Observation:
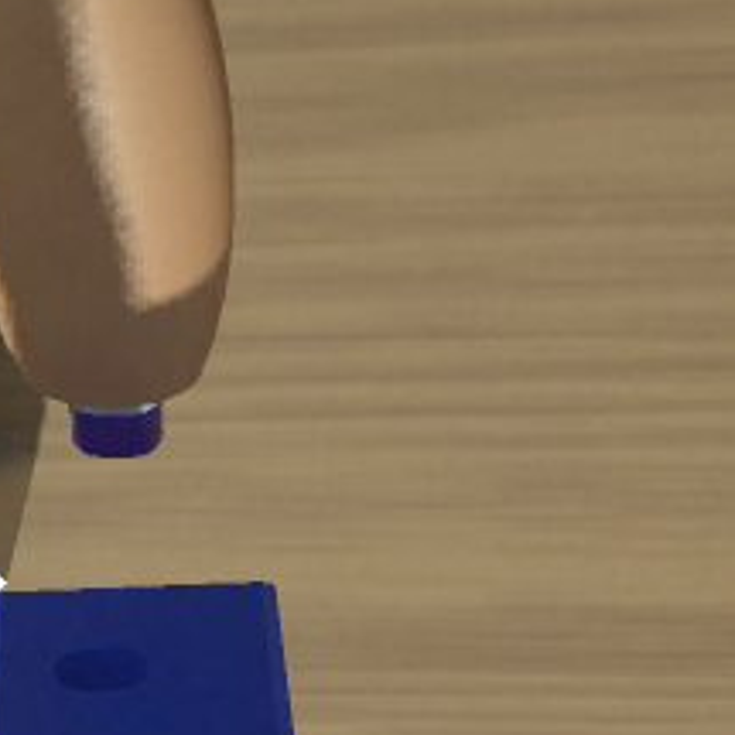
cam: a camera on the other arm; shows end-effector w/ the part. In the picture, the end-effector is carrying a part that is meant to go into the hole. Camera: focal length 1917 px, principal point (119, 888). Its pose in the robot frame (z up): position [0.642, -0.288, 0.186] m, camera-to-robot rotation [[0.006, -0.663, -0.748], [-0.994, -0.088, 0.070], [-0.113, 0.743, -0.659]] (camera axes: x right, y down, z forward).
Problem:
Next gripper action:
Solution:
Tilt the part's back end 11° further from the camera, pivoting on its tip. Turn it 5° anticlockwise, as seen from its back end. Shift the part 1.7 mm to the left and 11.6 mm nearer to the camera. Then push it straight in.

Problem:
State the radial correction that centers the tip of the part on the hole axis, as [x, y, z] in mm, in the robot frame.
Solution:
[0.4, 0.1, 11.7]

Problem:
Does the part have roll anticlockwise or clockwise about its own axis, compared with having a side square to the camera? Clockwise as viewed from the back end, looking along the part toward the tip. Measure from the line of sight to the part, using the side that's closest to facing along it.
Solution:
clockwise

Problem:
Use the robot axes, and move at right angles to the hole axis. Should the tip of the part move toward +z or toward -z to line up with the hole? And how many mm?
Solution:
11.7 mm +z
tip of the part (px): (117, 436)
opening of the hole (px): (101, 669)
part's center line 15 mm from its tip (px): (103, 245)
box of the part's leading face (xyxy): [72, 415, 163, 458]
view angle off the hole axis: 50°
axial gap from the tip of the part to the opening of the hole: 9.7 mm
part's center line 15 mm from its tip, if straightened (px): (108, 217)
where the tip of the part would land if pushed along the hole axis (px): (122, 559)
